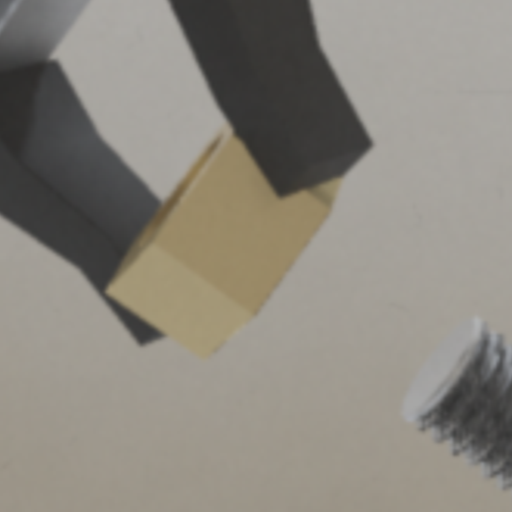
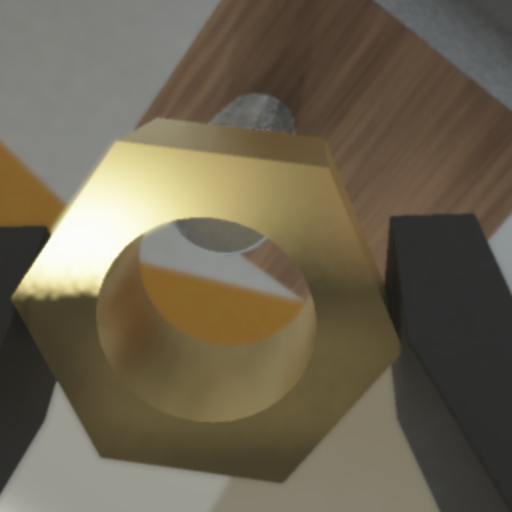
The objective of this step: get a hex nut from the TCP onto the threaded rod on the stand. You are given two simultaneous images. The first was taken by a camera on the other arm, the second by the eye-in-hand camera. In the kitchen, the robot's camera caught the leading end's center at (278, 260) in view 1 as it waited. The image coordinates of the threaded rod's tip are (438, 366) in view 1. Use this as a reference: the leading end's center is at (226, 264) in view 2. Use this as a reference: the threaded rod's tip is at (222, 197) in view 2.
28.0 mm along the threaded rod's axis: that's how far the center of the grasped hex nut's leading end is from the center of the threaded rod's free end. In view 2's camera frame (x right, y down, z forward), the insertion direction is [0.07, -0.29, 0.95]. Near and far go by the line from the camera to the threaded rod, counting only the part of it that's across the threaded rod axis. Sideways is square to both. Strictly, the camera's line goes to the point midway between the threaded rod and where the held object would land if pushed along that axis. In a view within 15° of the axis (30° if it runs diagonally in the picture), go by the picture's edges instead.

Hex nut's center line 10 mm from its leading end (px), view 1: (221, 219)
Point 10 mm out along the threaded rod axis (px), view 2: (213, 213)
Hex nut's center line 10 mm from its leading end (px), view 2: (215, 296)
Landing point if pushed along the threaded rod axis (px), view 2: (247, 206)
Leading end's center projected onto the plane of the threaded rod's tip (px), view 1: (427, 370)
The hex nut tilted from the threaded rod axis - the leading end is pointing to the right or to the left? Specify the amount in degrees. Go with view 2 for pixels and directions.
0°
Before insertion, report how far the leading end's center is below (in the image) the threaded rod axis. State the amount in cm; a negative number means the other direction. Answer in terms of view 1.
0.15
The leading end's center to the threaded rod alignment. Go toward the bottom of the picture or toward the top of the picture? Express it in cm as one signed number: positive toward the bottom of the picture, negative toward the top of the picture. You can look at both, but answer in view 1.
-0.15
